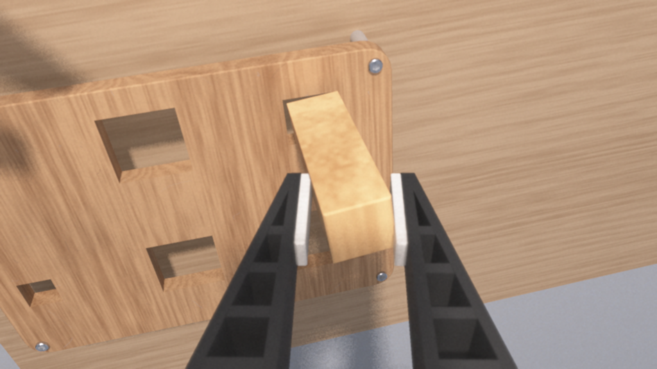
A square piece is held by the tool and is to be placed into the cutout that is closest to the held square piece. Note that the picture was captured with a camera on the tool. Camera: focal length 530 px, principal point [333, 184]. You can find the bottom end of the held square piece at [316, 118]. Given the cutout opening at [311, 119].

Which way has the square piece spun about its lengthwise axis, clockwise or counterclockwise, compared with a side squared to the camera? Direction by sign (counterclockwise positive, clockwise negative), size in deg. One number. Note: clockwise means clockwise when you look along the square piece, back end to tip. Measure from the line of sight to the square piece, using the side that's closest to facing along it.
-9
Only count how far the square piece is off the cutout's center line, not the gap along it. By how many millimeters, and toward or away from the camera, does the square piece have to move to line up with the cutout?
2 mm away from the camera.
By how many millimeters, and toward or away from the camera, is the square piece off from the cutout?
2 mm toward the camera.
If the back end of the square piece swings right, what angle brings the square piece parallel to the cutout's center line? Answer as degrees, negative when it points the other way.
-1
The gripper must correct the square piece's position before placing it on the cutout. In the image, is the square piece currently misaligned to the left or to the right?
To the right
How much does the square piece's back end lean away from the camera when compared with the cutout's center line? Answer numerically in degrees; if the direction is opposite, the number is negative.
0
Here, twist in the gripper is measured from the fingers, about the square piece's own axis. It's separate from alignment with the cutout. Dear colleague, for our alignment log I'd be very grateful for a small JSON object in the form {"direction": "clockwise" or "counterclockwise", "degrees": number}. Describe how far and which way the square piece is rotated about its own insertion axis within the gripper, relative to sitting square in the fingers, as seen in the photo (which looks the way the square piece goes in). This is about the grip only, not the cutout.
{"direction": "counterclockwise", "degrees": 8}
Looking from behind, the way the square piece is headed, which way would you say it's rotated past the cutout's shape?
Counterclockwise.
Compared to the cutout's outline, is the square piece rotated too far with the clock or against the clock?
against
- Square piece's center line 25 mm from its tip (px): [333, 162]
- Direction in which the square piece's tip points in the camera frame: [-0.22, -0.57, 0.79]
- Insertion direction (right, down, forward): [-0.20, -0.58, 0.79]
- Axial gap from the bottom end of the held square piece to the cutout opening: 4 mm
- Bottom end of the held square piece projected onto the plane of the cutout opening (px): [314, 112]
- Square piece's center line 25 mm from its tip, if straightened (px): [332, 163]
